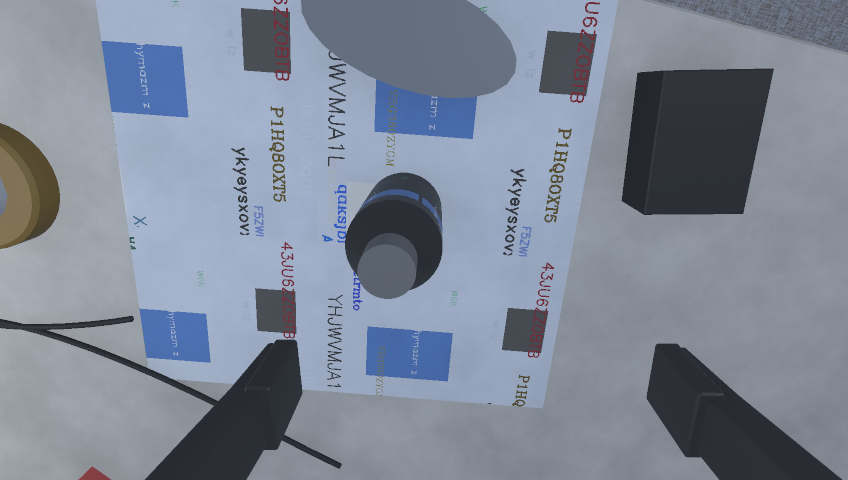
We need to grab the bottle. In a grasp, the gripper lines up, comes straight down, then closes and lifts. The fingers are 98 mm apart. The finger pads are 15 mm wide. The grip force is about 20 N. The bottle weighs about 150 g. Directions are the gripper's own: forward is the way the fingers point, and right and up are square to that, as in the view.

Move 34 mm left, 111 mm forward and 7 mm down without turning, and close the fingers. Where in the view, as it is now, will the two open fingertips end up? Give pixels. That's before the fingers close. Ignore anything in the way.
(298, 253) and (486, 254)

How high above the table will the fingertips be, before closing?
96 mm

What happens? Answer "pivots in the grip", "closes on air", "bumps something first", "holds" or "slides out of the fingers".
holds
